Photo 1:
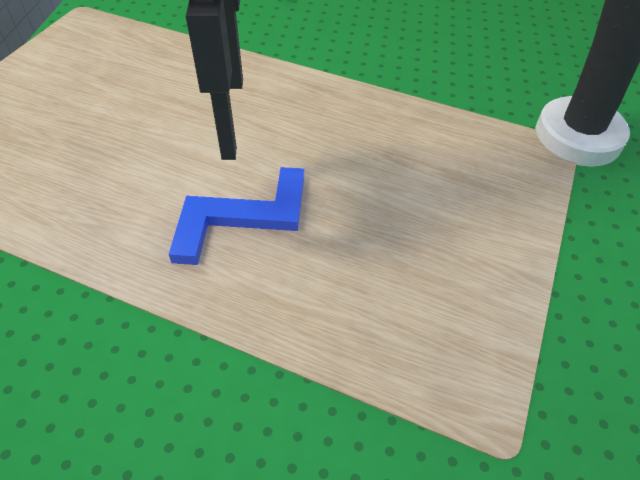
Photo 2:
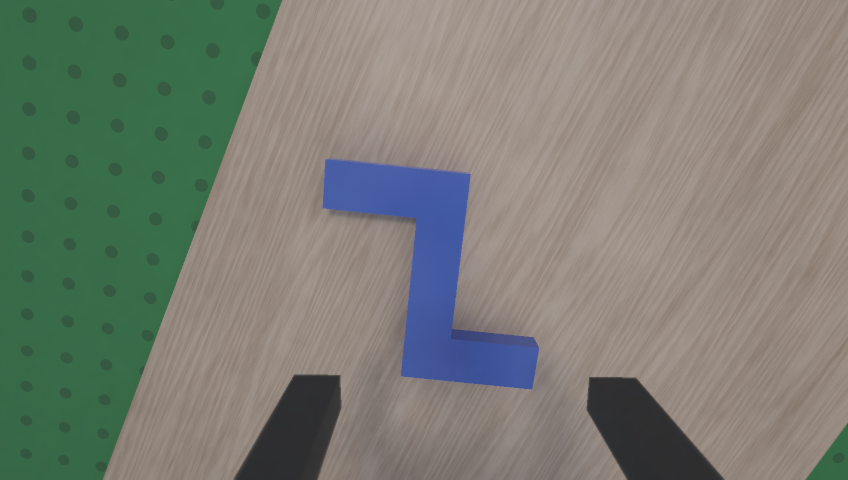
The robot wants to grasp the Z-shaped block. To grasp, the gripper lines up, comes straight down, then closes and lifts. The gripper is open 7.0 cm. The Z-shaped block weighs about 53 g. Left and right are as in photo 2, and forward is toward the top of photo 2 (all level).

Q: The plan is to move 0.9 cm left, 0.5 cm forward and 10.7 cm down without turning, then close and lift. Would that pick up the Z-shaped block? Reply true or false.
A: true

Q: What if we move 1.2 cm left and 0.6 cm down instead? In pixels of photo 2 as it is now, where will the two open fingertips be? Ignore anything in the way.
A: (303, 380) and (539, 383)

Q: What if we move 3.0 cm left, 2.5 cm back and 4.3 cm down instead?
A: (286, 391) and (466, 392)

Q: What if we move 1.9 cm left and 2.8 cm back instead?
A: (281, 477) and (517, 479)

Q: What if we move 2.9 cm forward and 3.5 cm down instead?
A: (357, 260) and (559, 261)

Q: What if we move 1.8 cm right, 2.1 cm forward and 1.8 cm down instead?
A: (405, 299) and (631, 301)

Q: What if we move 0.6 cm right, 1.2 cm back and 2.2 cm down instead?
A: (372, 388) and (580, 390)
